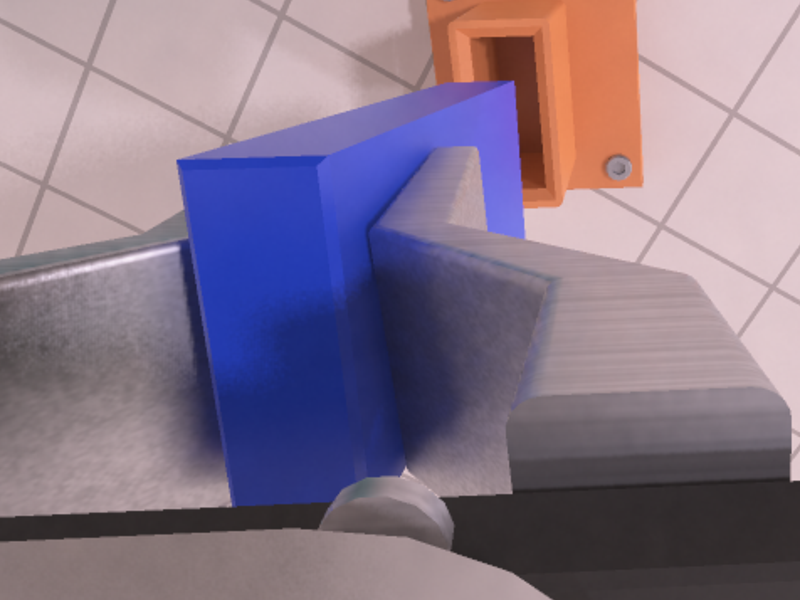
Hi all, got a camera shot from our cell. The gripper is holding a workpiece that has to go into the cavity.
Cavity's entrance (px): (507, 117)
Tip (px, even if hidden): (488, 170)
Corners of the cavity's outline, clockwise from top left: (467, 39), (532, 37), (545, 191), (484, 193)
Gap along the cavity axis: 28 mm
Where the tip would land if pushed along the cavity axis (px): (513, 128)
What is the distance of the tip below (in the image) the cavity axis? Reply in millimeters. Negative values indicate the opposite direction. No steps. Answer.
2
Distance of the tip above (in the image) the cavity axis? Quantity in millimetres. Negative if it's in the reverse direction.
-2
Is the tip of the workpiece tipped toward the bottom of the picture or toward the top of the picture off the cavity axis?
Down
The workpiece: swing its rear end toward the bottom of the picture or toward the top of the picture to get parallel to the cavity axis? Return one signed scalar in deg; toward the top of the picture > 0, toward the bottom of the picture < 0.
-8
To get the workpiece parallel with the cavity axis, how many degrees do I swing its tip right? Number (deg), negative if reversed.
-1
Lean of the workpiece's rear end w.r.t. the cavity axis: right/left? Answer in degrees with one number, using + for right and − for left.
-1
